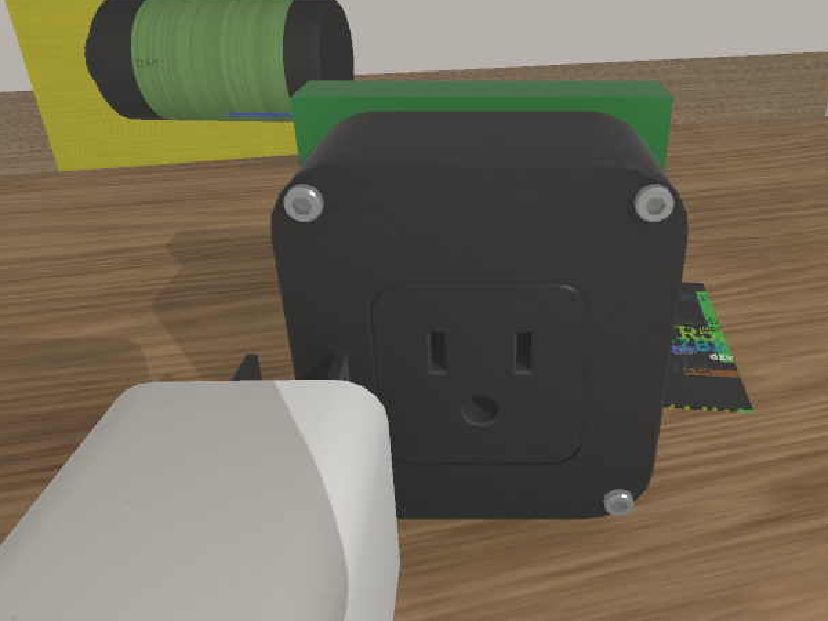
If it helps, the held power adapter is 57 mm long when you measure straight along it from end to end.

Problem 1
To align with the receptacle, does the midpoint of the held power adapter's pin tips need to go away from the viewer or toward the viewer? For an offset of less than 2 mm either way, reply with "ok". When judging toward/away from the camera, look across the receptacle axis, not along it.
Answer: Toward

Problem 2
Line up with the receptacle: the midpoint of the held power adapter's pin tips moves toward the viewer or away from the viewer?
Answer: Toward

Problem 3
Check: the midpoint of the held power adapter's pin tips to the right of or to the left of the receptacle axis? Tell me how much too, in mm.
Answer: 25.2 mm left

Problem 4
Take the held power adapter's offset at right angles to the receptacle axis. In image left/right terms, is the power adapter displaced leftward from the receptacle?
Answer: Yes

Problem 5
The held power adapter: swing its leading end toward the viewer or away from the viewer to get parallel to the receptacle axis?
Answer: Toward

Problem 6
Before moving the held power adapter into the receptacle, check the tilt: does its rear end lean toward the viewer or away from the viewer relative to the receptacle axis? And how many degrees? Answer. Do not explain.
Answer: 2.1° toward
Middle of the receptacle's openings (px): (480, 381)
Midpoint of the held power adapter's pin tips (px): (304, 397)
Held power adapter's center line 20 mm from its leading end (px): (261, 508)
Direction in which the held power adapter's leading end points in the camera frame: [-0.02, -0.40, 0.92]
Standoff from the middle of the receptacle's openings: 1.9 mm
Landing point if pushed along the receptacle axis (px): (307, 389)
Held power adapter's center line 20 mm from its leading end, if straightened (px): (259, 512)
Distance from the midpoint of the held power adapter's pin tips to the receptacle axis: 26.3 mm
